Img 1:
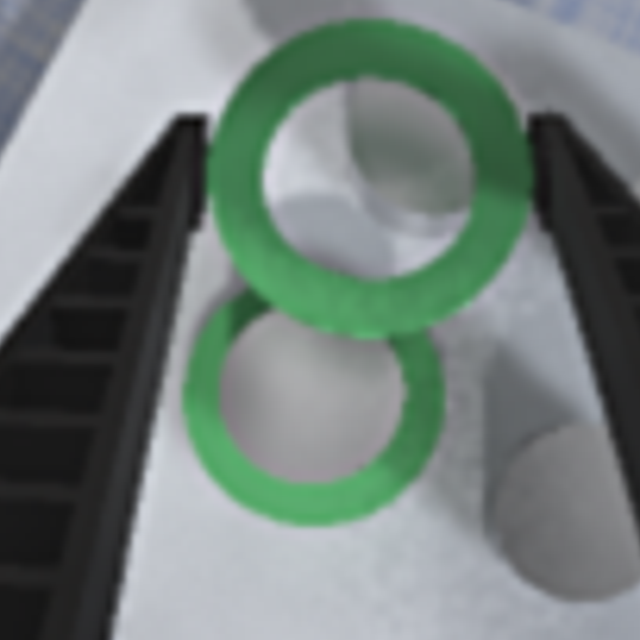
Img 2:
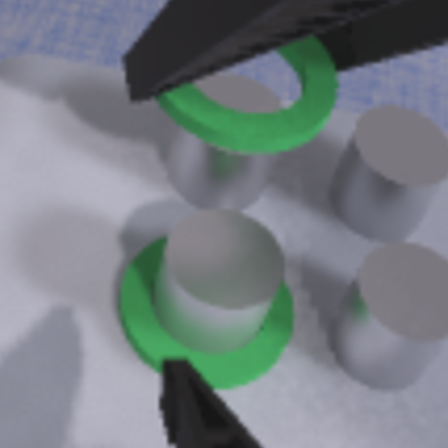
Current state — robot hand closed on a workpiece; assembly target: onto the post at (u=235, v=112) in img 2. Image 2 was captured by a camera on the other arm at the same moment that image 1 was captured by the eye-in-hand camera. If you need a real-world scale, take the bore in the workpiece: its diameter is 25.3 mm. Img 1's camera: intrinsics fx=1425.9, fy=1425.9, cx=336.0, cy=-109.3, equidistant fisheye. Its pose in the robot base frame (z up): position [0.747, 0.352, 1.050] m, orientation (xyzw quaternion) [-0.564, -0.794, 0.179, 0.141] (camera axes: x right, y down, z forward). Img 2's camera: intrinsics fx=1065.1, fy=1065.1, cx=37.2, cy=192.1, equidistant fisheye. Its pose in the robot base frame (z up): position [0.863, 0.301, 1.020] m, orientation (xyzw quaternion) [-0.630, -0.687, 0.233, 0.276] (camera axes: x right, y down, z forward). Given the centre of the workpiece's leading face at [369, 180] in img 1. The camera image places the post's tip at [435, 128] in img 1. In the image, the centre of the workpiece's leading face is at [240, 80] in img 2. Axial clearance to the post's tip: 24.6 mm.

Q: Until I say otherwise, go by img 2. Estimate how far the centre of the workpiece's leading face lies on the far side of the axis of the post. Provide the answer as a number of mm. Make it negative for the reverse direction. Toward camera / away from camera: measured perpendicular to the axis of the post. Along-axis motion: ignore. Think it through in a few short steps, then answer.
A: Img 2: leading end at [240, 80], post at [235, 112]
Img 1: leading end at [369, 180], post at [435, 128]
Let g be the gap along the axis, d the offset away from img 2's camera, and s the offset to the right in img 2
s ≈ -0.9 mm
In img 2 it looks 6.4 mm out along the axis: 0.7 g + 0.71 d = 6.4
In img 1 it looks -8.0 mm out along the axis: 0.23 g + 0.91 d - 0.33 s = -8.0
Solving: g = 24.7 mm, d = -15.4 mm
Final answer: -15.4
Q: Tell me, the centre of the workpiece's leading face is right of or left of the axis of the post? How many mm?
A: 0.9 mm left
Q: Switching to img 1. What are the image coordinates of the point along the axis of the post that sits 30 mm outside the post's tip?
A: [450, 71]
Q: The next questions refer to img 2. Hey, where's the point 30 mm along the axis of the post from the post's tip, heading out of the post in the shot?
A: [265, 15]
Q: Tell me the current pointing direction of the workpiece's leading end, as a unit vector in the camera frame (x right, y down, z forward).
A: [-0.08, 0.62, 0.78]
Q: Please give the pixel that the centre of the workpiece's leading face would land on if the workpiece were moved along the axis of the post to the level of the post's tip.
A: [216, 159]
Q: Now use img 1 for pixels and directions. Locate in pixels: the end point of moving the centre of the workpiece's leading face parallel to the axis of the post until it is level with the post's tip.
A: [366, 214]
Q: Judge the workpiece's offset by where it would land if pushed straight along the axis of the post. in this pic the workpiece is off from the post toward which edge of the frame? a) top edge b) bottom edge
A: b
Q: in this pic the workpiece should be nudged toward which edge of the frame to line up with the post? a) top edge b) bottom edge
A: a
